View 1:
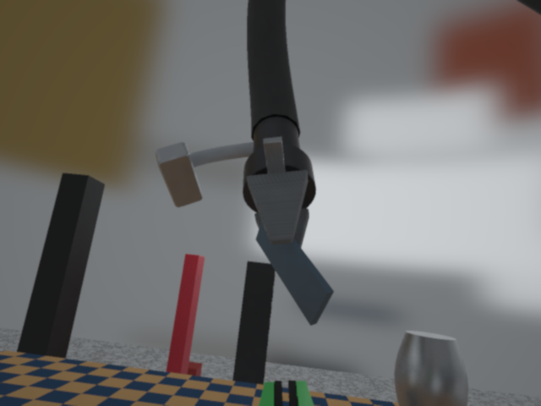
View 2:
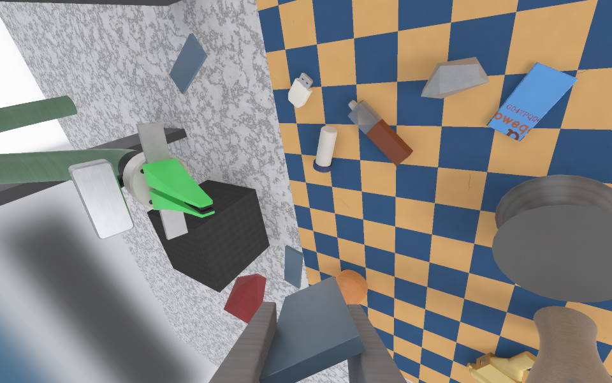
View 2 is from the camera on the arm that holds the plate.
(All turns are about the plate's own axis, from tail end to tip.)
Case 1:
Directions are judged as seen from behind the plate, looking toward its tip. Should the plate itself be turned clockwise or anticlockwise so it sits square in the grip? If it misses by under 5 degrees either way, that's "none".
clockwise
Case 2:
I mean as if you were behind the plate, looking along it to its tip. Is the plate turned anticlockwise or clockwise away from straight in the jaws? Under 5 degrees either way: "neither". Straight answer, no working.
anticlockwise
